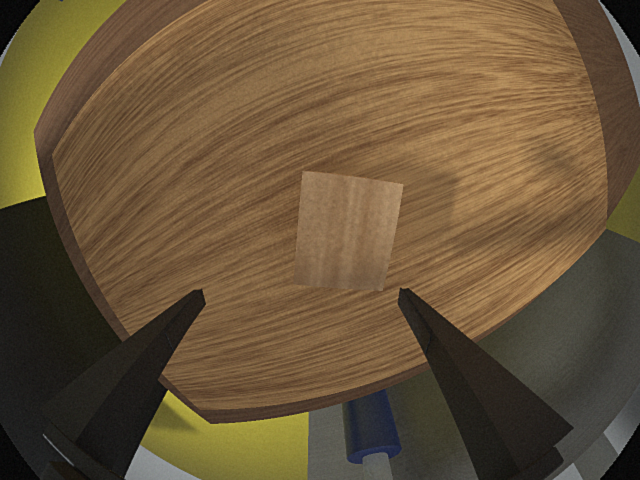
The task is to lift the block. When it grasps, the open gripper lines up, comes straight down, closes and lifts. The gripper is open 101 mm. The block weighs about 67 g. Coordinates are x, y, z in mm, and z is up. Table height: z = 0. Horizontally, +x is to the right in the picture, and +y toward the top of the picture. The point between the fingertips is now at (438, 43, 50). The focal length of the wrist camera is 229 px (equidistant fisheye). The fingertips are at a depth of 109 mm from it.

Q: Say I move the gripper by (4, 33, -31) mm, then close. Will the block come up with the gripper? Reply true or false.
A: true

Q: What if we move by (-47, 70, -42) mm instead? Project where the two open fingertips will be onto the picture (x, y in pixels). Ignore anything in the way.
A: (161, 168) and (305, 153)

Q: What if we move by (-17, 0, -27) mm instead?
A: (199, 273) and (357, 273)

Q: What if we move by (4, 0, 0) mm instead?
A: (210, 297) and (404, 295)
